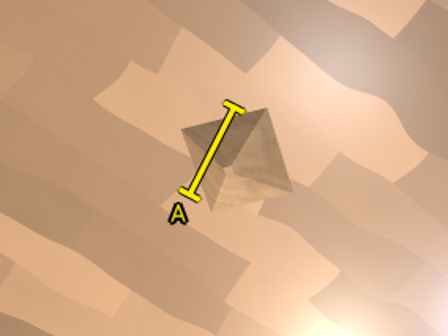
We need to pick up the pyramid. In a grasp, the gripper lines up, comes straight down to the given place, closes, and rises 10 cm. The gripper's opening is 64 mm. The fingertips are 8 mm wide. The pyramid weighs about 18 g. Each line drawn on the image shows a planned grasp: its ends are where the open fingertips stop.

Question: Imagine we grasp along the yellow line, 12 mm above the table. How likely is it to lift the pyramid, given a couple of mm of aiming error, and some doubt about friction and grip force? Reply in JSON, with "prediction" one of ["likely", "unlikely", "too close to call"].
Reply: {"prediction": "unlikely"}
